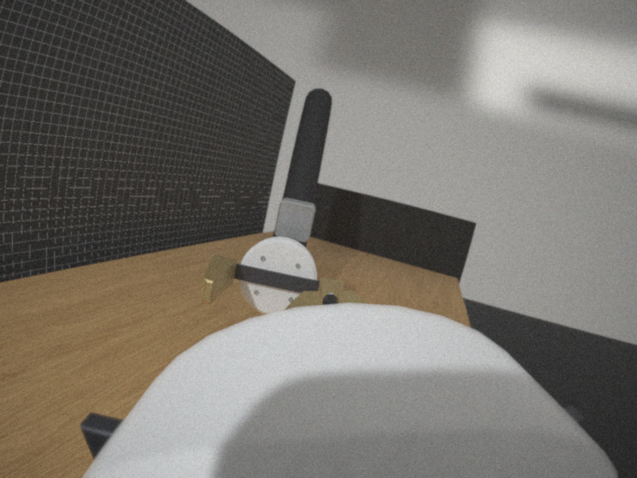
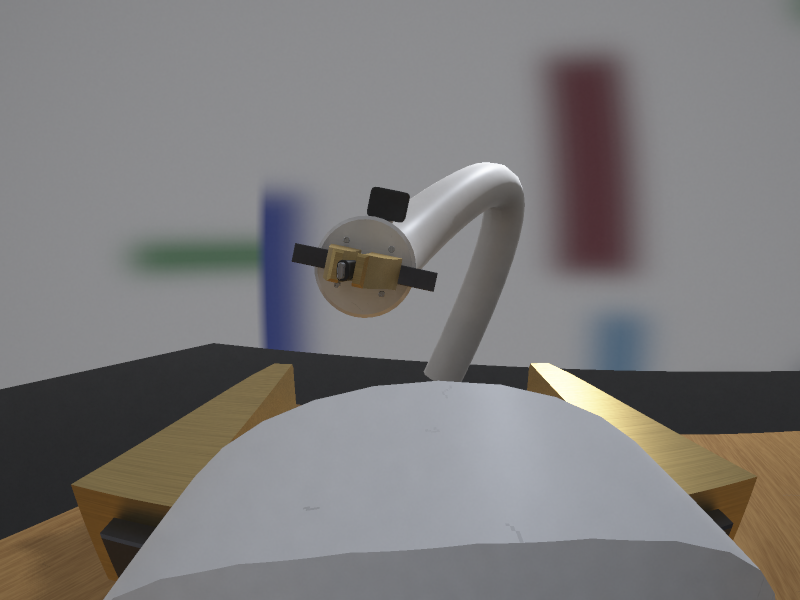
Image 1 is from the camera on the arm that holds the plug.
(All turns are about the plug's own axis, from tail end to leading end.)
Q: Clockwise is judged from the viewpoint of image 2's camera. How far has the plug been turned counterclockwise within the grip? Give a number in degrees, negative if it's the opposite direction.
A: 8
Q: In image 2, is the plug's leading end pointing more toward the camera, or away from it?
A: toward
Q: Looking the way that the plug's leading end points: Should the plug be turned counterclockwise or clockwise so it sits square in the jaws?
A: counterclockwise
